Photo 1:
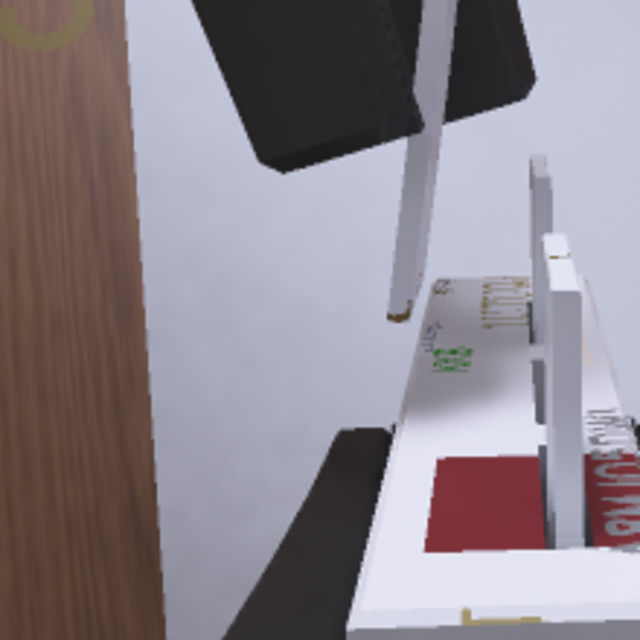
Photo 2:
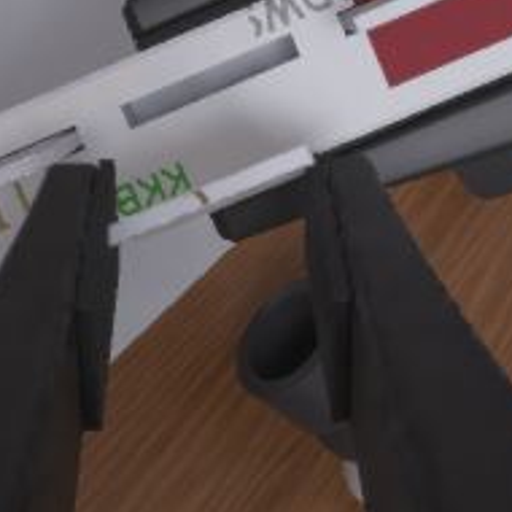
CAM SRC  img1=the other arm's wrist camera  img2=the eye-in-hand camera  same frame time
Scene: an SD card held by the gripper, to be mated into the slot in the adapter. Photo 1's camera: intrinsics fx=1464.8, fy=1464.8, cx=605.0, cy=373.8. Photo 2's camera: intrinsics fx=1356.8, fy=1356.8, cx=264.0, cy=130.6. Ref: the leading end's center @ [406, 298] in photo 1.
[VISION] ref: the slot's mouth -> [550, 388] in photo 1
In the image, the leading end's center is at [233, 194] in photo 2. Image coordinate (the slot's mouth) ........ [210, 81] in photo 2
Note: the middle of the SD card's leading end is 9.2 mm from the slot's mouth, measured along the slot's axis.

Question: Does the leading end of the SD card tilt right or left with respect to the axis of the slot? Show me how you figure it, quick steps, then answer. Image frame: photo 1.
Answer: Leading end at [406, 298]
20 mm back along its center line: [430, 101]
If it were straight, that would be at [398, 99]
The difference has a component of 31.6 px right
At about 10.2 px/mm, that's 31.6 / 10.2 = 3.1 mm
Its tail end leans asin(3.1 / 20) = 9° that way, so its leading end points left
Answer: left
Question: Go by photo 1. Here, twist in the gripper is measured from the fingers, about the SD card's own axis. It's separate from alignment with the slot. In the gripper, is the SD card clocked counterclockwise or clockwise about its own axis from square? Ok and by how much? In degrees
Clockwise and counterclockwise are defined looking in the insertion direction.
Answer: 21° counterclockwise
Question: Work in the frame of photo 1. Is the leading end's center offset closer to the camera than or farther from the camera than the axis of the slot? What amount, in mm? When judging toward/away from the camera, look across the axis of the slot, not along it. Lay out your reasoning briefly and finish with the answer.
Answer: Leading end at [406, 298], slot at [550, 388]
Gap along the axis ≈ 9.2 mm
Pushed straight in, it lands at [410, 385]
Its miss has a component of 7.4 px farther from the camera
Scale that way ≈ 2.51 px/mm
Offset = 7.4 / 2.51 = 2.9 mm
Answer: 2.9 mm farther
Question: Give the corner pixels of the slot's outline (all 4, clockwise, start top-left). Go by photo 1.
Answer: [531, 359], [563, 358], [574, 423], [536, 424]
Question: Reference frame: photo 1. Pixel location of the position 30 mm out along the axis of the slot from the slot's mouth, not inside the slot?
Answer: [545, 91]
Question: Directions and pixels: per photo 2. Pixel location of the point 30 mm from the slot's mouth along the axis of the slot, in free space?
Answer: [199, 97]
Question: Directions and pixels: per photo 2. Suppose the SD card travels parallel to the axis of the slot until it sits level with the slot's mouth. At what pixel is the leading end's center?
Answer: [234, 185]
